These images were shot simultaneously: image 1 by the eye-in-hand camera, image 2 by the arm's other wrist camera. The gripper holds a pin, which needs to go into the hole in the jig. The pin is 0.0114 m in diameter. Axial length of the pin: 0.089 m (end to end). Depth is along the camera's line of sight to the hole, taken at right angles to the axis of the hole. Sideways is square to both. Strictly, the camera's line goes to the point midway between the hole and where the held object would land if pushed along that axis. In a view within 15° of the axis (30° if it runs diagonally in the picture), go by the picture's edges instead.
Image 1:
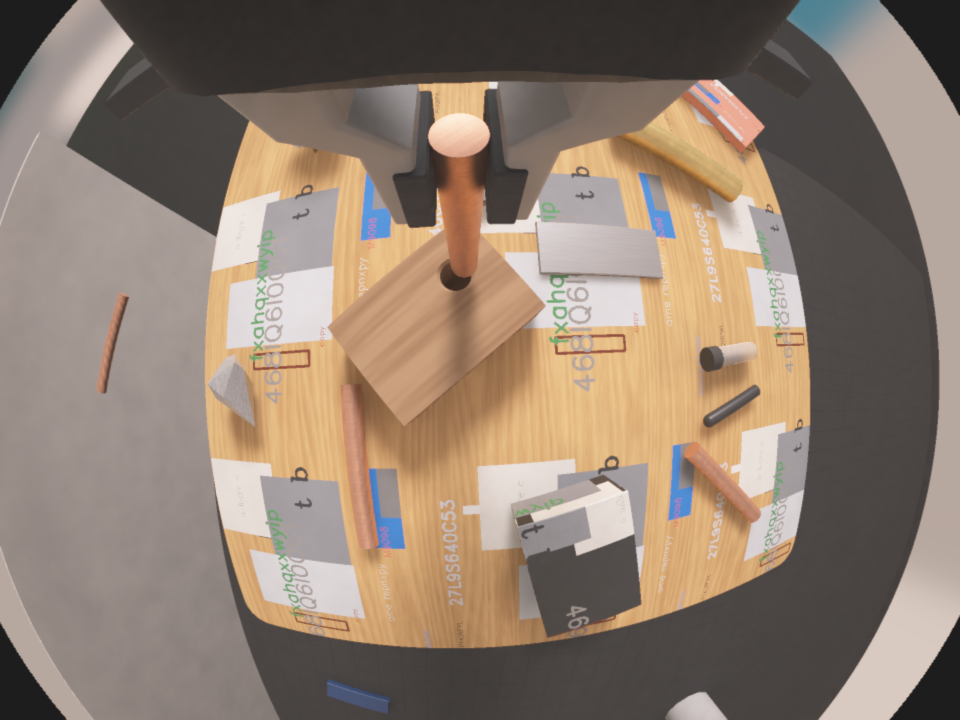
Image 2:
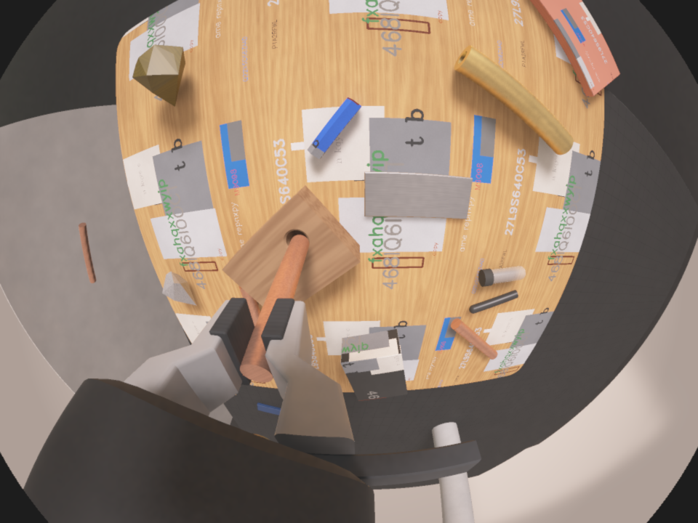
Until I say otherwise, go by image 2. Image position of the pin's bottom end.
(300, 243)
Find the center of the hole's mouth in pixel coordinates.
(296, 241)
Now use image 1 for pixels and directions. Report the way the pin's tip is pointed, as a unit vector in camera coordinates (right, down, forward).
[-0.03, 0.00, 1.00]
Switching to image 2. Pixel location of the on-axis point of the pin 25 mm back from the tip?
(291, 266)
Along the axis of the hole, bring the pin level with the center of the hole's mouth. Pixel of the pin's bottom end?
(302, 238)
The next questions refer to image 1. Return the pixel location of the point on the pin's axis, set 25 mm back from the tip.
(463, 245)
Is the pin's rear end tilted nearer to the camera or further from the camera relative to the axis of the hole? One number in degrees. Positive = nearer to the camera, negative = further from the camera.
3
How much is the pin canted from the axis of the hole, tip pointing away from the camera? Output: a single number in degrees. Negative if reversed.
3
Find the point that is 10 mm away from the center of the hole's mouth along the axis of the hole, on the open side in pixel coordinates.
(454, 267)
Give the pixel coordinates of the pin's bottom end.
(464, 264)
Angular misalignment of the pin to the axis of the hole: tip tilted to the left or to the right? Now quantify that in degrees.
0°
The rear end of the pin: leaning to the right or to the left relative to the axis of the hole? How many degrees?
0°
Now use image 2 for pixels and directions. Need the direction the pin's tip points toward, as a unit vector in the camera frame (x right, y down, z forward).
[0.02, -0.55, 0.83]
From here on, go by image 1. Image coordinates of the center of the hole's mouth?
(455, 274)
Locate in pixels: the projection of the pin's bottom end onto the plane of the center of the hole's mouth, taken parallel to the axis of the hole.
(464, 270)
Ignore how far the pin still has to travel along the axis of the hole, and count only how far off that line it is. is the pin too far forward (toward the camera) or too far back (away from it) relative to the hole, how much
too far back, 1.7 mm
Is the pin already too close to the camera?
No
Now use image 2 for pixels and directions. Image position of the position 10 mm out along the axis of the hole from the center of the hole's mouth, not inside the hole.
(292, 248)
